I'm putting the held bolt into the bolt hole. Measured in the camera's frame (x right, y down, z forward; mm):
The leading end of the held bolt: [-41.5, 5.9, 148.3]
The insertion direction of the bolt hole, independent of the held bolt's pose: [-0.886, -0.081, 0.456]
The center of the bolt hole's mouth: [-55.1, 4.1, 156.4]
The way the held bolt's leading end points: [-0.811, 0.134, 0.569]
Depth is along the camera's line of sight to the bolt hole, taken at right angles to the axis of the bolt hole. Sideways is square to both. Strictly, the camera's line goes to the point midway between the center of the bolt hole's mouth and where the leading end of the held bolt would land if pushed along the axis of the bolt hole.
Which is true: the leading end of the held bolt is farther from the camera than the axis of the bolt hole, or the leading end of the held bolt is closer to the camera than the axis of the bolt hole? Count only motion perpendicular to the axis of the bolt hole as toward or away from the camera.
Closer
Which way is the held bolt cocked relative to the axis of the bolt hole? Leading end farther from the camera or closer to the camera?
Farther
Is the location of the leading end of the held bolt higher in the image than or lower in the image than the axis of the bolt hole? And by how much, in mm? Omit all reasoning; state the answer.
Lower, 0.6 mm
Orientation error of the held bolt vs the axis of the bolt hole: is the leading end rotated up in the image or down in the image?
Down
